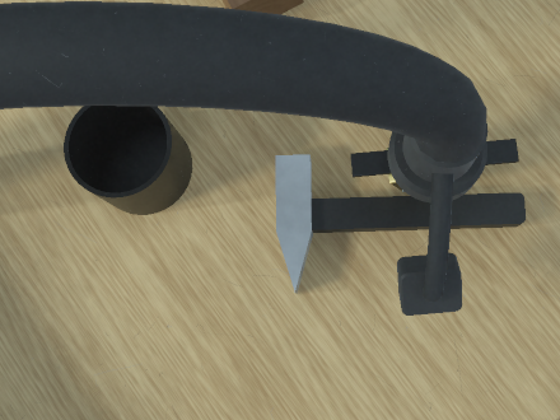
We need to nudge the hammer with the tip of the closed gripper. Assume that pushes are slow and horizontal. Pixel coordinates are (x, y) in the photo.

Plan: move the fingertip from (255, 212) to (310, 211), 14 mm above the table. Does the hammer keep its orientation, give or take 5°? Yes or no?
Yes
